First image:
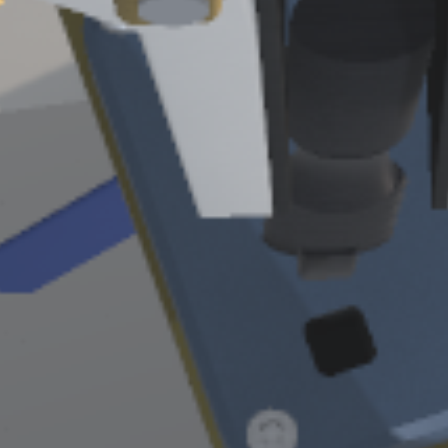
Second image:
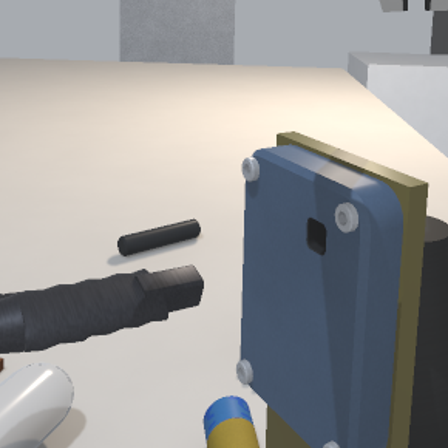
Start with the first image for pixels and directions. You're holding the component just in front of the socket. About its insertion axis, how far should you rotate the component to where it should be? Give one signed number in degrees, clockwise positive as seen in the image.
-16°
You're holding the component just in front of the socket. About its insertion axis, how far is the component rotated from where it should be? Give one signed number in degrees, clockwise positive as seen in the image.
+16°
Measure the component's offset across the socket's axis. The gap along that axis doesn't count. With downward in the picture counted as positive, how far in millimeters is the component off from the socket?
-2.4 mm
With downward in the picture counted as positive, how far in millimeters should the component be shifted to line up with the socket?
+2.4 mm
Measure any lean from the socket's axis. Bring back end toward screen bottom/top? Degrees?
Toward screen top, 3°
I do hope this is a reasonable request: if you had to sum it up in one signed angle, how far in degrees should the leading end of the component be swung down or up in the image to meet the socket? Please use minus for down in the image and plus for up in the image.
-3°
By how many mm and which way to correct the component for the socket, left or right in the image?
2.2 mm right
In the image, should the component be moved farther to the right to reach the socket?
Yes
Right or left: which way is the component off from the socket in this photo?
It's off to the left.
